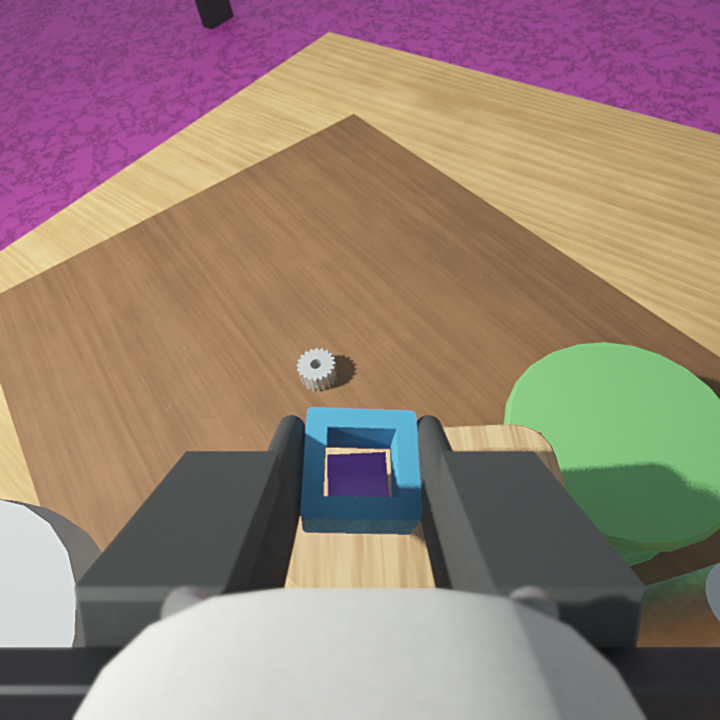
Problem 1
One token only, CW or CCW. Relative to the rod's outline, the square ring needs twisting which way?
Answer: CCW

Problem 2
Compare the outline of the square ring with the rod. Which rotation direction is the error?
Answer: Clockwise

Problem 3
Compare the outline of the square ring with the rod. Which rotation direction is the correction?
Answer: Counterclockwise

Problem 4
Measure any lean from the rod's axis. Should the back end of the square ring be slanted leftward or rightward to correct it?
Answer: It should be slanted leftward.

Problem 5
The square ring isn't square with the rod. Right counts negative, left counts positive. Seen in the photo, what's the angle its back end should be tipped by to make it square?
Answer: 4°

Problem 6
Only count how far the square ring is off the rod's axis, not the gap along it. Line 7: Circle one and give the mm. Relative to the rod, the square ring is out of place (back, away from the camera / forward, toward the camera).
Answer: Forward, toward the camera, 1 mm

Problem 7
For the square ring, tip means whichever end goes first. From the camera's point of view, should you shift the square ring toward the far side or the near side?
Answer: The far side
